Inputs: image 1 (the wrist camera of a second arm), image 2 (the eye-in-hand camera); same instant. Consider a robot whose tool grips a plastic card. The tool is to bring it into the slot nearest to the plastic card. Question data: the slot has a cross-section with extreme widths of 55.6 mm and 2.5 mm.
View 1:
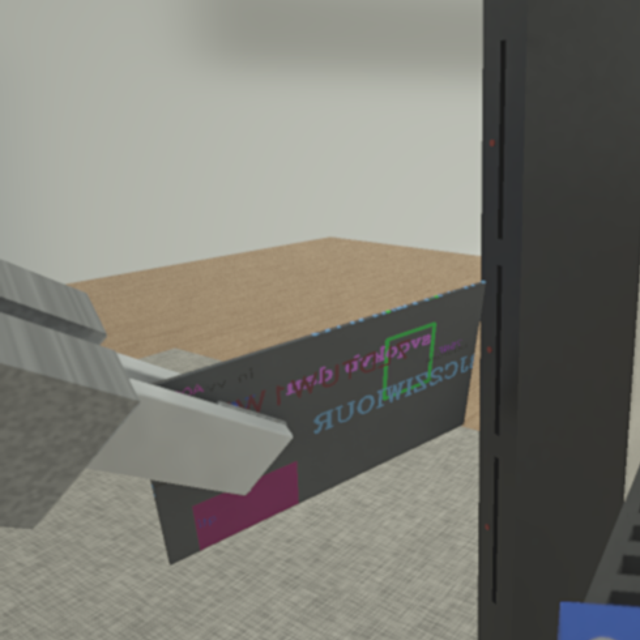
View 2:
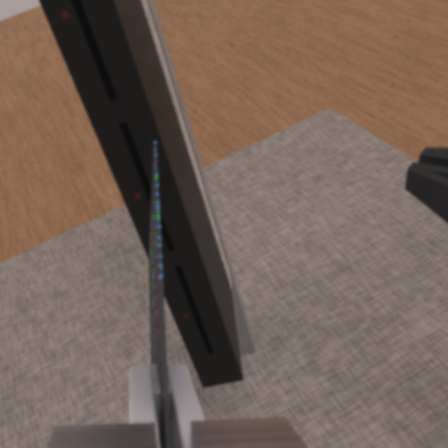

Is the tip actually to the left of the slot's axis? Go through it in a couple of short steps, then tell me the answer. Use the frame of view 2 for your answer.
Tip at (152, 208), slot at (149, 192)
Gap along the axis ≈ 10.7 mm
Pushed straight in, it lands at (152, 188)
Its miss has a component of 3.1 px right
Scale that way ≈ 2.99 px/mm
Offset = 3.1 / 2.99 = 1.0 mm
So: no
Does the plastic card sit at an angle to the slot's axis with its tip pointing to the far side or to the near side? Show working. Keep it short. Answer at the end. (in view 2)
Tip at (152, 208)
50 mm back along its center line: (156, 347)
If it were straight, that would be at (148, 334)
The difference has a component of 13.3 px to the far side
At about 2.59 px/mm, that's 13.3 / 2.59 = 5.1 mm
Its rear end leans asin(5.1 / 50) = 6° that way, so its tip points to the near side
So: near side
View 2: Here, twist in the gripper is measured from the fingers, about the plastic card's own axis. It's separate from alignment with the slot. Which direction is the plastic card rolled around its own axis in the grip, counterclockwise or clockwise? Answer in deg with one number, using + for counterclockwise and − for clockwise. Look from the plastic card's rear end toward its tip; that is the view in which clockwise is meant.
0
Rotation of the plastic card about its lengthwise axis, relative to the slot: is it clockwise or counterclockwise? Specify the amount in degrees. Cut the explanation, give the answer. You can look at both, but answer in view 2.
clockwise, 19 deg
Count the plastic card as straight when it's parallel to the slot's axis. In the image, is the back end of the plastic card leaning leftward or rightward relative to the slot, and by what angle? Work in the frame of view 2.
Rightward, 3°
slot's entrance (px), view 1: (498, 353)
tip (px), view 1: (473, 357)
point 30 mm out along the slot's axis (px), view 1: (414, 375)
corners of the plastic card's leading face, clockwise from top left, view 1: (483, 284), (485, 286), (465, 421), (463, 419)
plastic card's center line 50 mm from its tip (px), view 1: (313, 422)
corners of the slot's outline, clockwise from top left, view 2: (118, 123), (126, 121), (175, 250), (168, 251)
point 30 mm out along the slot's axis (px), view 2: (147, 253)
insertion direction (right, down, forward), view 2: [-0.04, -0.59, 0.80]
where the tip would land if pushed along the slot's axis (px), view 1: (501, 350)
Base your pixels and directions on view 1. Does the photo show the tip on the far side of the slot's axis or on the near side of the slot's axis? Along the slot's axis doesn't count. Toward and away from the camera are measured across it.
near side
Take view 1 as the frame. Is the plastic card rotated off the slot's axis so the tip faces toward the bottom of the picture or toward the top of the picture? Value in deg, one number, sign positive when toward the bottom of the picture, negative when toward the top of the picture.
-6
